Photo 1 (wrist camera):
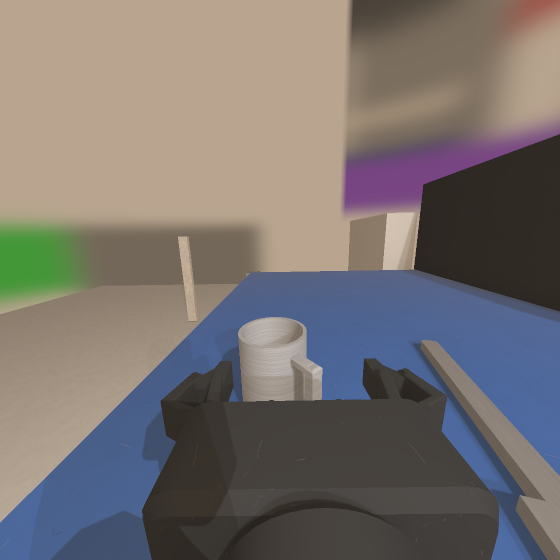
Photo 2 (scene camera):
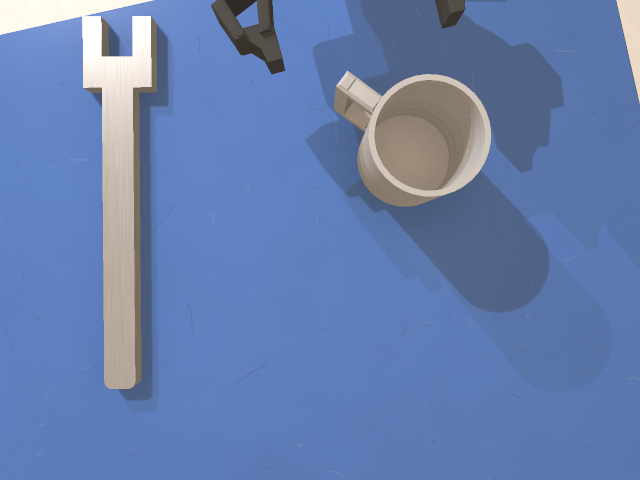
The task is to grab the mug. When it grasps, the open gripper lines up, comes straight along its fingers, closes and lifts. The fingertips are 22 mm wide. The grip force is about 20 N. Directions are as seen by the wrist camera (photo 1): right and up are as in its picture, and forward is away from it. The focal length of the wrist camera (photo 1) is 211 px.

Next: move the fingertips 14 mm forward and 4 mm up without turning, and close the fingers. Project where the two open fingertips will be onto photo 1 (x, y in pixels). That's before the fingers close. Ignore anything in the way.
(236, 361) and (356, 358)

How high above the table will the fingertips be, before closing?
86 mm

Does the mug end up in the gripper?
No

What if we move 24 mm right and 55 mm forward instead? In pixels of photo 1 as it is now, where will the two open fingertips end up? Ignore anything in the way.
(267, 350) and (365, 348)

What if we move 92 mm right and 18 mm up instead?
(352, 350) and (484, 347)

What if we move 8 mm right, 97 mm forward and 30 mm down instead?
(256, 363) and (338, 361)

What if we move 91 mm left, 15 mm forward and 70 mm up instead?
(128, 282) and (247, 280)
